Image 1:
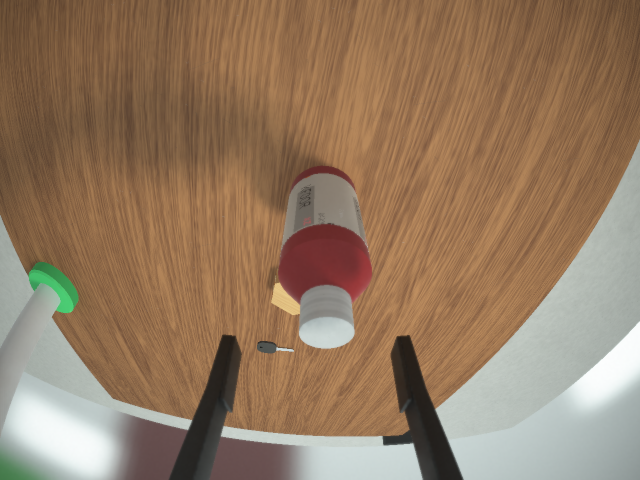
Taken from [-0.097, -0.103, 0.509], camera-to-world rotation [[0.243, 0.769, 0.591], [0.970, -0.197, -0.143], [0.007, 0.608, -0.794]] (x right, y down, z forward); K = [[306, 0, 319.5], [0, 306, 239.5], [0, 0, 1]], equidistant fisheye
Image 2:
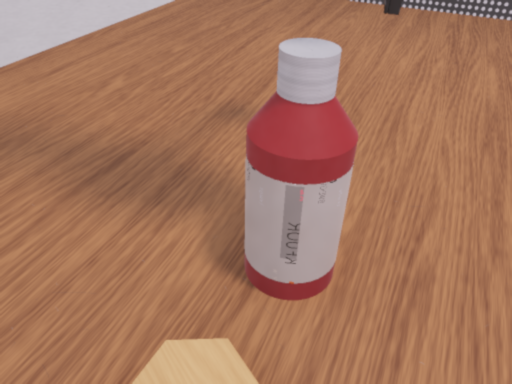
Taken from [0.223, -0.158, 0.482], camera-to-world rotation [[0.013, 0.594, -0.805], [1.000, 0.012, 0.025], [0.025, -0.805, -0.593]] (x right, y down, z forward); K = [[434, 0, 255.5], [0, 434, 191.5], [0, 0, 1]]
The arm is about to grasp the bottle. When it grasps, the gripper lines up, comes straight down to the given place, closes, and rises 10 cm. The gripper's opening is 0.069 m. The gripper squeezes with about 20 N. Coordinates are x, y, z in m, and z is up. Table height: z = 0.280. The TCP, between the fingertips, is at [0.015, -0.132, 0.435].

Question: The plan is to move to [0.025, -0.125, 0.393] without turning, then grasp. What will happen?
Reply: It's held firmly, and lifts cleanly.

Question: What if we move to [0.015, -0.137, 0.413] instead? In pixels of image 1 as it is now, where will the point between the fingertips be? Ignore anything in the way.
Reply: [306, 309]

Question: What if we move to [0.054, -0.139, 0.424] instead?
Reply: [321, 367]
